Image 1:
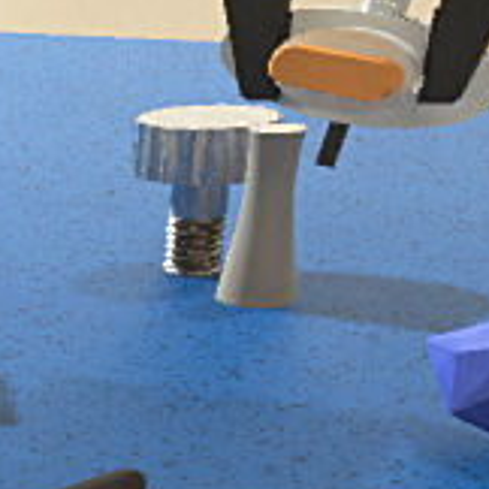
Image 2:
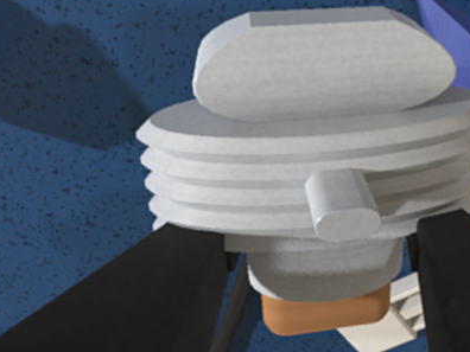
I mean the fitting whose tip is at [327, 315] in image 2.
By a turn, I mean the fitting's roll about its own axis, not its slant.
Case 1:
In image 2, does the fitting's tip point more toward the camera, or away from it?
Away
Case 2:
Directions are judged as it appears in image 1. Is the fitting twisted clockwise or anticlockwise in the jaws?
Clockwise
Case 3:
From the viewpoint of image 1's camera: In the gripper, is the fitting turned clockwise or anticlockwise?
Clockwise
